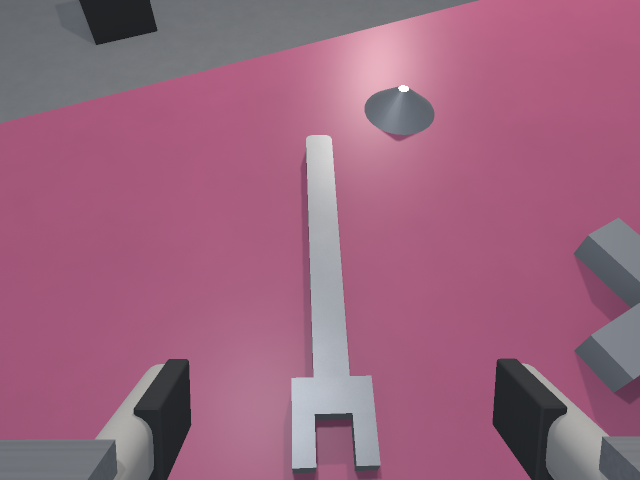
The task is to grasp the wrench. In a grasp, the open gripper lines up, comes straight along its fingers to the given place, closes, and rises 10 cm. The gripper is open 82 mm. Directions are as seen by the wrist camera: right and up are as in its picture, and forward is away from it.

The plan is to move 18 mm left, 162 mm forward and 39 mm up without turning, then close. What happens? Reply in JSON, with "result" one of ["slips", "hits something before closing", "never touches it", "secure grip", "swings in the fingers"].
{"result": "never touches it"}

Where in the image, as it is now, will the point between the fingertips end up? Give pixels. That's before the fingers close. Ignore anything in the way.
(300, 243)

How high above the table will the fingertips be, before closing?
21 mm
